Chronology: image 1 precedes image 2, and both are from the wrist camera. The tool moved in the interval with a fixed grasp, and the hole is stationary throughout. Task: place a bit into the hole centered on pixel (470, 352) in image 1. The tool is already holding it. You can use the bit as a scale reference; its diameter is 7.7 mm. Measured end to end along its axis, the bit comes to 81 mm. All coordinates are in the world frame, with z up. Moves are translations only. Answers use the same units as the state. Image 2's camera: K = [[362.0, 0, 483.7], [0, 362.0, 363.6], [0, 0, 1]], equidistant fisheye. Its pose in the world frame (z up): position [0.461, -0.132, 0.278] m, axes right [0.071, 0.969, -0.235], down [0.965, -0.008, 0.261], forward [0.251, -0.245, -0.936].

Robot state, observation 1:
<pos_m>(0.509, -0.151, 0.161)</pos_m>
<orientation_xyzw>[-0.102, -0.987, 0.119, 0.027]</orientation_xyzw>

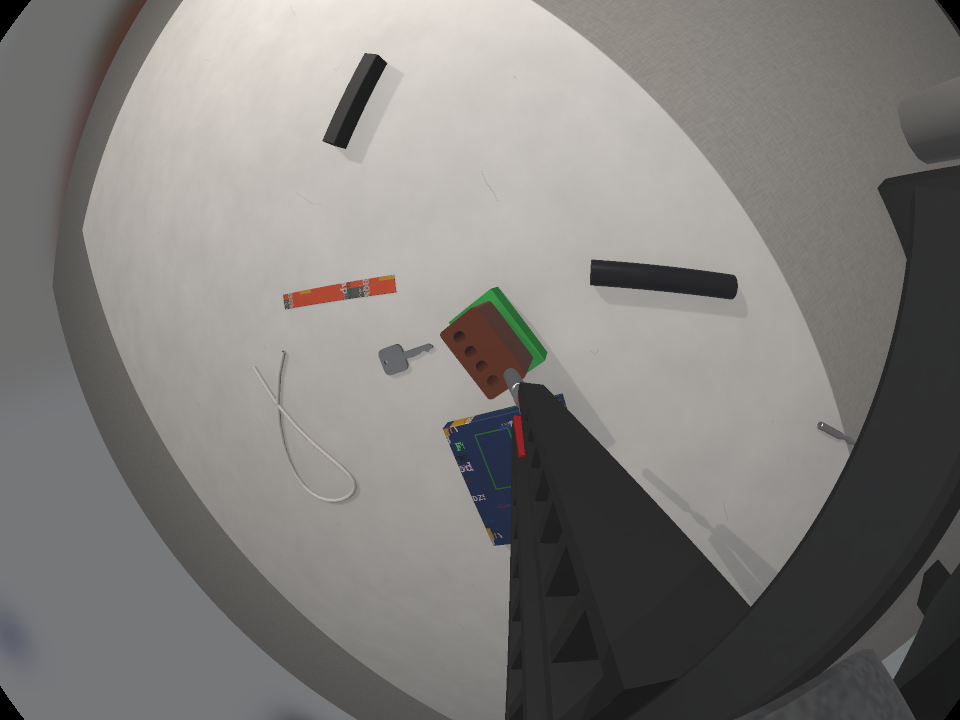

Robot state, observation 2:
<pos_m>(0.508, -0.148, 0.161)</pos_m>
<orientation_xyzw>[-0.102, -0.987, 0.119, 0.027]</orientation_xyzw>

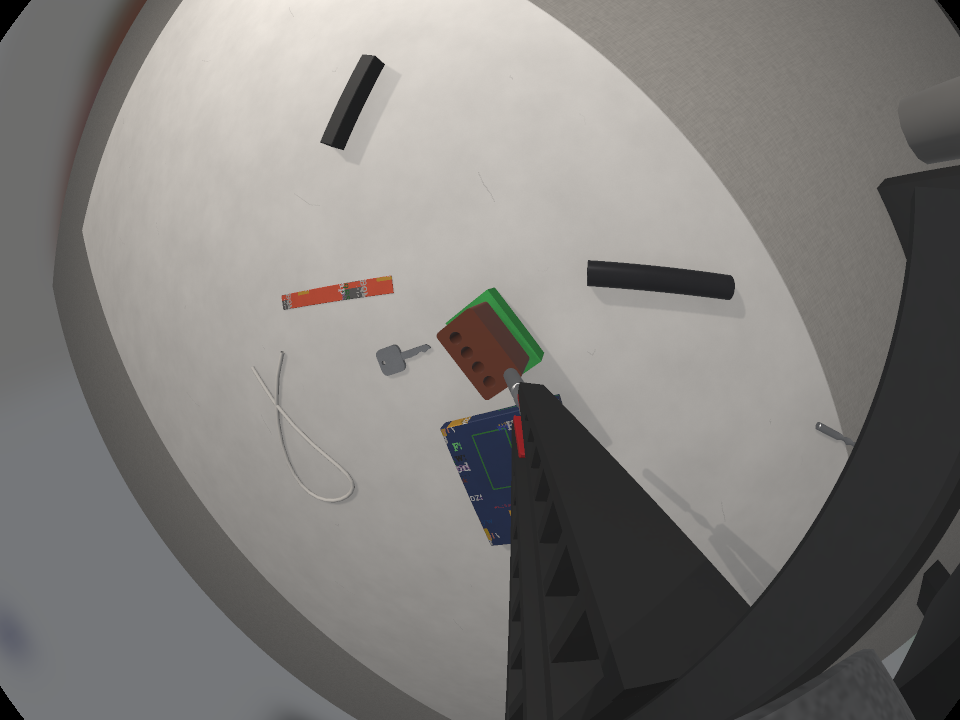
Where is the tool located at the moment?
(0.508, -0.148, 0.161)

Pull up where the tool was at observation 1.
(0.509, -0.151, 0.161)

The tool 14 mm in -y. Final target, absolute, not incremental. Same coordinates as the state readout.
(0.508, -0.162, 0.161)
